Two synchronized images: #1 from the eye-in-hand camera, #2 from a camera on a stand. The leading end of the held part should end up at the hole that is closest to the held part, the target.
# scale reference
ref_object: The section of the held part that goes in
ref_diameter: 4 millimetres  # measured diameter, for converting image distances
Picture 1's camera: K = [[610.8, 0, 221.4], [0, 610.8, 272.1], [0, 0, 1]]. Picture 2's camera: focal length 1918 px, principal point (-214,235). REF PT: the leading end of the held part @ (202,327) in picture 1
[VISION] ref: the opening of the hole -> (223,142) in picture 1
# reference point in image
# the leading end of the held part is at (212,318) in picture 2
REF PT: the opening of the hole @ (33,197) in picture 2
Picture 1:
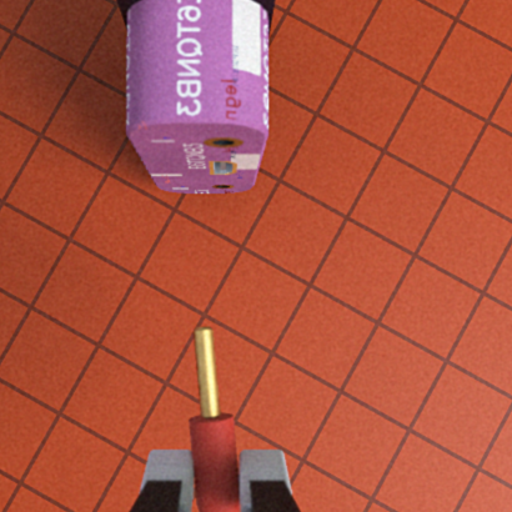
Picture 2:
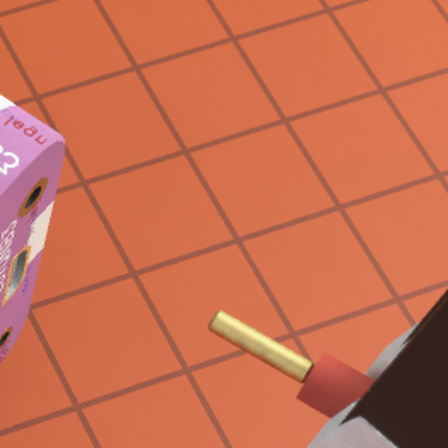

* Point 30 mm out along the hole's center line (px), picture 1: (223,283)
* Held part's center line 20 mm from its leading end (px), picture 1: (211,427)
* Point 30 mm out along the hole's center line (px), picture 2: (174,292)
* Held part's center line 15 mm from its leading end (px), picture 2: (293,365)
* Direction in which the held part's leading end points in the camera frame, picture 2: [-0.82, -0.49, 0.30]
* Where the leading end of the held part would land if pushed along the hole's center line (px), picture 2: (23,191)
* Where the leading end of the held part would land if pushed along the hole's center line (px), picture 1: (203,134)
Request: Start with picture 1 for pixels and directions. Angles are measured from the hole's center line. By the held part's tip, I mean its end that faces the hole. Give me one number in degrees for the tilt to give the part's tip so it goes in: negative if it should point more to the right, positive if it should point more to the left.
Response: -5°
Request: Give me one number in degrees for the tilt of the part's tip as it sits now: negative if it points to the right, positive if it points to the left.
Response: +5°
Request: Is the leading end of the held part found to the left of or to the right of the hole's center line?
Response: Left
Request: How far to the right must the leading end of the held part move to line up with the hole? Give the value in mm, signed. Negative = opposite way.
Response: 4.2
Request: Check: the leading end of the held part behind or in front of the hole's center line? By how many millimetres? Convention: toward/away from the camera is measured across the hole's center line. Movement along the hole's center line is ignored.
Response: In front, 6.5 mm
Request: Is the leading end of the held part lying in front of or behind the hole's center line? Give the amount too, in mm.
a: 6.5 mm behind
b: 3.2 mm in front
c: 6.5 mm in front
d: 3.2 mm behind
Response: c
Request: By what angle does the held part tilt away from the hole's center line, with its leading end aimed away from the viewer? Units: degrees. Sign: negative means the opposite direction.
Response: 0
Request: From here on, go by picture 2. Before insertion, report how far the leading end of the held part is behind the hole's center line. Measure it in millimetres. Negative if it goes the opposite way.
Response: -7.7
